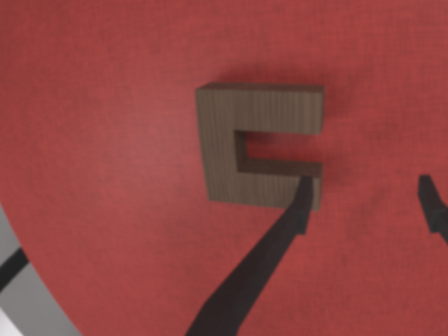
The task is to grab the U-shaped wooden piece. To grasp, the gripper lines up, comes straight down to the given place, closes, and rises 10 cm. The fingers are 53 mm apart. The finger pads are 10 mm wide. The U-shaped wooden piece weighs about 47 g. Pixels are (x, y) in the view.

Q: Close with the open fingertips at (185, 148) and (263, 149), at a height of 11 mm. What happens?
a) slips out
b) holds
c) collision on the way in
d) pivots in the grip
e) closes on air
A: b
